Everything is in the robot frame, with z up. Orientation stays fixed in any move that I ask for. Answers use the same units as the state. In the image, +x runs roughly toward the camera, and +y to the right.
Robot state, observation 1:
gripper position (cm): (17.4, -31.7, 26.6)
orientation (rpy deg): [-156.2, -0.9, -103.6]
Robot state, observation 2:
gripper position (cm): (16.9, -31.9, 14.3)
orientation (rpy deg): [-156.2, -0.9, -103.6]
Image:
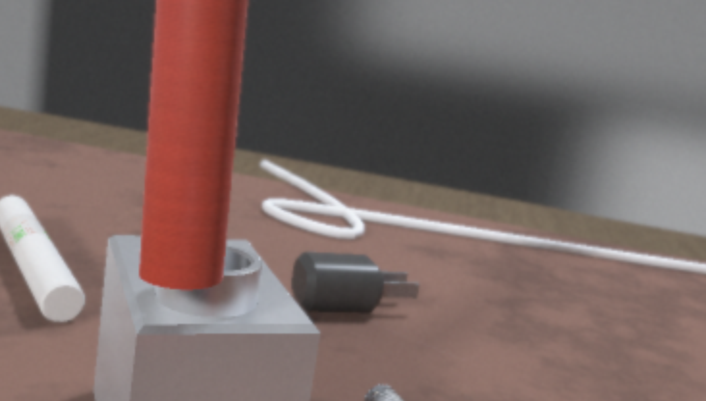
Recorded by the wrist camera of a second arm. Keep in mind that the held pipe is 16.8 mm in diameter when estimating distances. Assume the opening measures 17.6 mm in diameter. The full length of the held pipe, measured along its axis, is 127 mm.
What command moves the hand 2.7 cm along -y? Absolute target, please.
(16.9, -34.6, 14.3)
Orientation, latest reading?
[-156.2, -0.9, -103.6]
